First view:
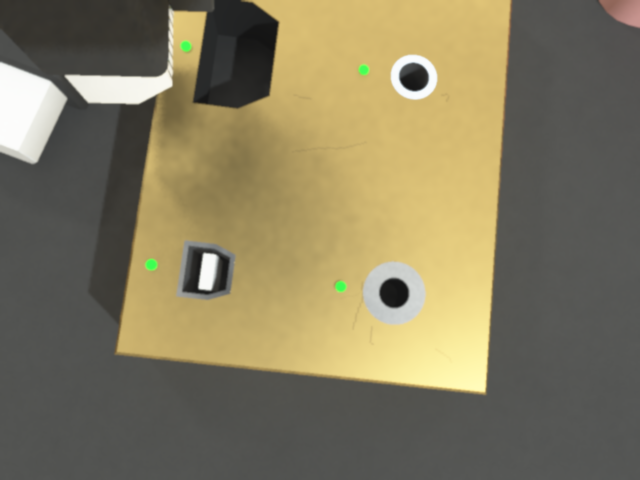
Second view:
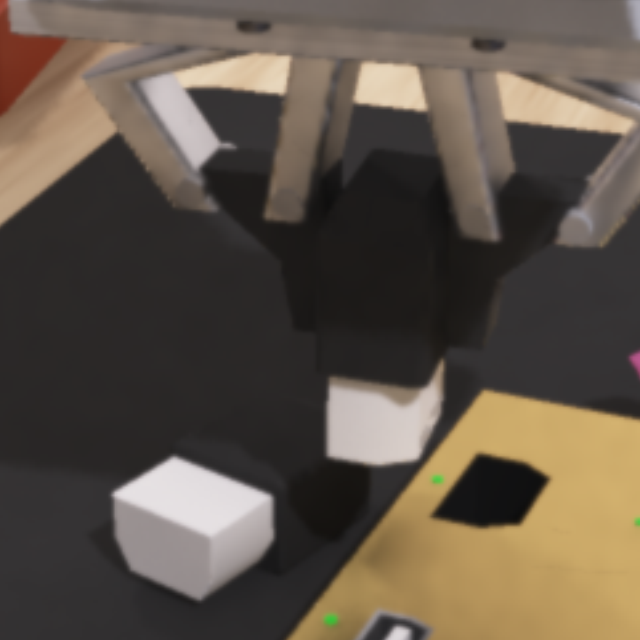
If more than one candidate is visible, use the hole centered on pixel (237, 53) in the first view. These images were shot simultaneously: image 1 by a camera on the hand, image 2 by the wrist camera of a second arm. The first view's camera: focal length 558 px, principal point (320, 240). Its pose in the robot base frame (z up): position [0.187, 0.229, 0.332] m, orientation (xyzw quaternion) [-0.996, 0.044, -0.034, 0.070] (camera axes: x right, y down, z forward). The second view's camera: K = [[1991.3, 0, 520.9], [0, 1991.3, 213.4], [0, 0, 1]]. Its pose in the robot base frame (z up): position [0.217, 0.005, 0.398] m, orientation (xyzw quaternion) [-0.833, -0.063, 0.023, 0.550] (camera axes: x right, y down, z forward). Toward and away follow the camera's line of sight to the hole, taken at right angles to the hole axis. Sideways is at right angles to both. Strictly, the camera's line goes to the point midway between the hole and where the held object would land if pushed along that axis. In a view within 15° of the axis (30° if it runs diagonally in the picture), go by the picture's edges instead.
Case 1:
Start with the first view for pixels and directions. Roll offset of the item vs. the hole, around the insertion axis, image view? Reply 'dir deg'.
ccw 7

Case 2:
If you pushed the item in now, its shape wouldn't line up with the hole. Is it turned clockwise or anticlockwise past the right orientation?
It's turned anticlockwise past it.

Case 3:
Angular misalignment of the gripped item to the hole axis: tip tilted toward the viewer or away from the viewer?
away
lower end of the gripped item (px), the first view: (132, 42)
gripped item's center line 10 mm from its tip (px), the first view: (116, 12)
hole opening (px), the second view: (494, 492)
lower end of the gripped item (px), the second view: (388, 429)
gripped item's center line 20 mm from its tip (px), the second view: (391, 318)
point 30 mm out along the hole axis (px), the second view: (499, 325)
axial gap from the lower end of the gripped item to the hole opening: 11.3 mm
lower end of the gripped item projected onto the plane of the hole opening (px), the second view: (387, 491)
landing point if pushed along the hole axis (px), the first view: (148, 72)
